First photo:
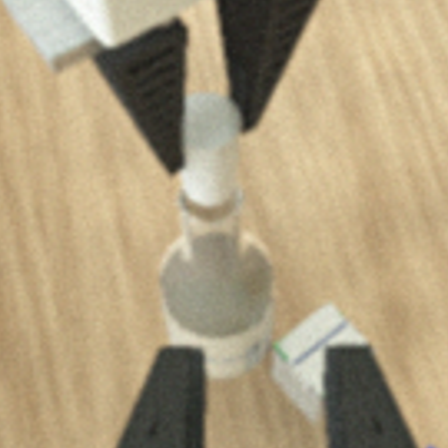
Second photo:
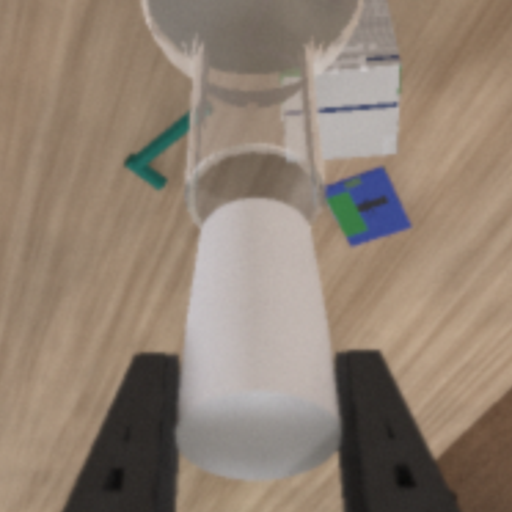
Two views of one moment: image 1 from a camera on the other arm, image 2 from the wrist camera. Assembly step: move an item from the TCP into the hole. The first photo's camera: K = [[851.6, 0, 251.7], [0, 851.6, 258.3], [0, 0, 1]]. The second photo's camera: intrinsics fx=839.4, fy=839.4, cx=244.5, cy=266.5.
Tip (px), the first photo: (209, 183)
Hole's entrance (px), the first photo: (210, 196)
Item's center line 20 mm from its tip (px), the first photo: (207, 149)
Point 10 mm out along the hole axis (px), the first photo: (209, 181)
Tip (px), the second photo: (255, 239)
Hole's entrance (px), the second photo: (255, 200)
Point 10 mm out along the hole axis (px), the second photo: (255, 244)
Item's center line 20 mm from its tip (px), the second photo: (257, 341)
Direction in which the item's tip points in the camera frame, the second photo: [0.00, -0.73, 0.68]
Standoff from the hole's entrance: 8.9 mm
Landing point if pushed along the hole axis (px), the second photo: (255, 200)
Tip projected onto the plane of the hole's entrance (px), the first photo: (210, 196)
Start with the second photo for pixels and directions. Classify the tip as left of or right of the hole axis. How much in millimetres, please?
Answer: 0.0 mm
